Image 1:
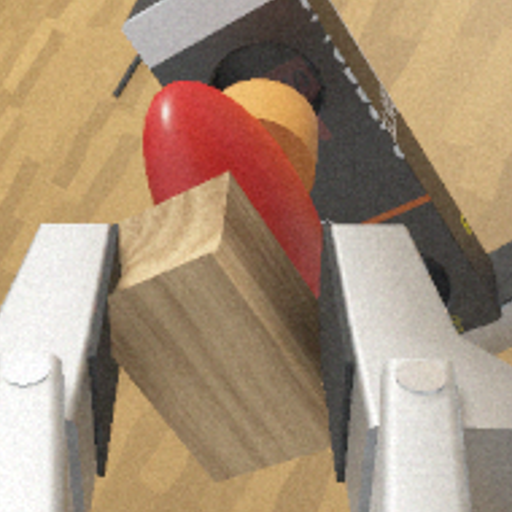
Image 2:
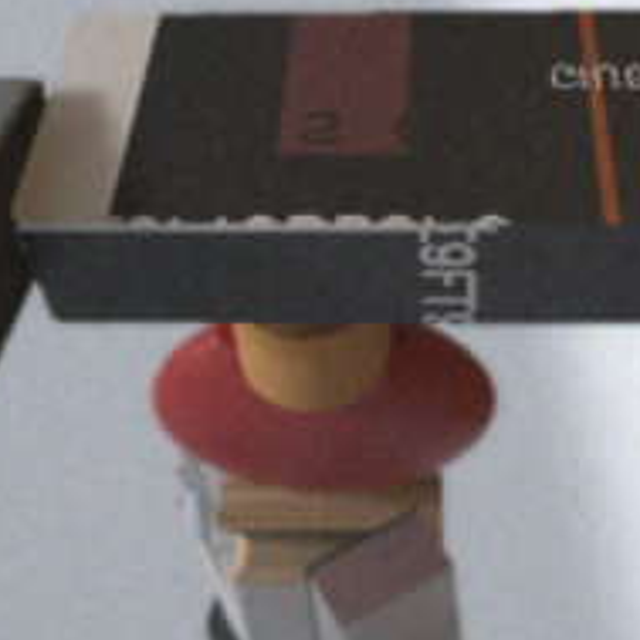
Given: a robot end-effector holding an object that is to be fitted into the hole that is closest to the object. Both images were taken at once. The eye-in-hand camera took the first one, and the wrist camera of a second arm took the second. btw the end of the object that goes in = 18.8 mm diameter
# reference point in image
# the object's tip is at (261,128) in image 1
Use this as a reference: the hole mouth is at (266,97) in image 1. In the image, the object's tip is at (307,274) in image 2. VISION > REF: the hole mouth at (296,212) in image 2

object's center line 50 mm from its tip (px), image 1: (224,320)
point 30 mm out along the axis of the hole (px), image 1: (249,187)
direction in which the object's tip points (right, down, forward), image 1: [0.20, -0.53, 0.83]
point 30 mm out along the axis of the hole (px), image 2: (317,366)
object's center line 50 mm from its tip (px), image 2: (335,488)
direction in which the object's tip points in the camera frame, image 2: [-0.04, -0.73, -0.68]
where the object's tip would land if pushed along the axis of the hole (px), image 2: (298,212)
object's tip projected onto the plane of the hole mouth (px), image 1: (267,98)
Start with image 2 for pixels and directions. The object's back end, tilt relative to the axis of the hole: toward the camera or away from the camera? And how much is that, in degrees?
0°
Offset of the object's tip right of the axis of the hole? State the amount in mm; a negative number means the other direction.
0.3
